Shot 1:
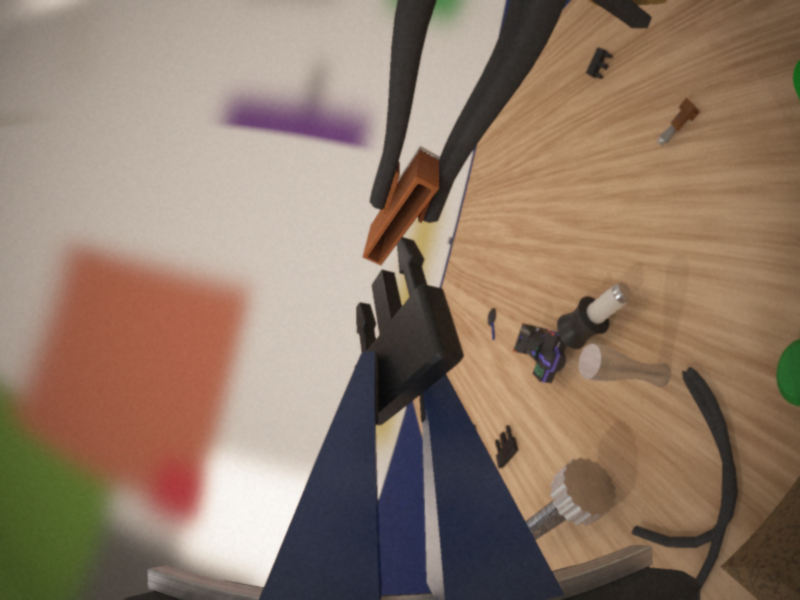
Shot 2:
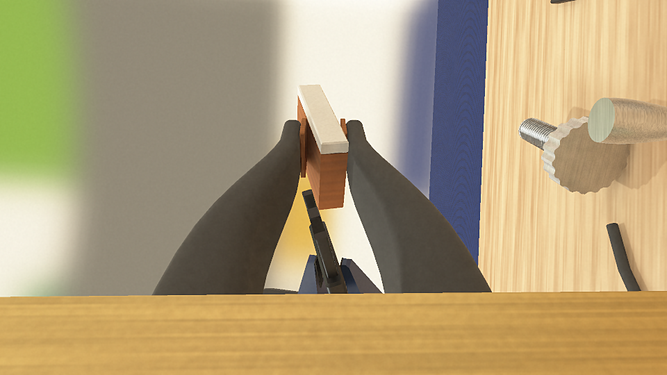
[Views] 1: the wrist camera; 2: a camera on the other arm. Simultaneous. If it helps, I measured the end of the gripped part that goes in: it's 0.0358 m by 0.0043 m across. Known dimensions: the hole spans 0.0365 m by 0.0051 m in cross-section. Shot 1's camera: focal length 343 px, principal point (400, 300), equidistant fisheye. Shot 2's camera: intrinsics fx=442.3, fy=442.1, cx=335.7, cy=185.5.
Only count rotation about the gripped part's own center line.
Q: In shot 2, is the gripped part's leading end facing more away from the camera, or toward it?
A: toward
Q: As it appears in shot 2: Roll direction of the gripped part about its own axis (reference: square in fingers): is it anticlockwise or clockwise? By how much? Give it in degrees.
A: anticlockwise, 26.3°
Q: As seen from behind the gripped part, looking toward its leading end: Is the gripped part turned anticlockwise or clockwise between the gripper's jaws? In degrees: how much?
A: clockwise, 26.3°
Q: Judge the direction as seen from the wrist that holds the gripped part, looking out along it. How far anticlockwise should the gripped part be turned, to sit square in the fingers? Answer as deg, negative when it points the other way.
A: 26.3
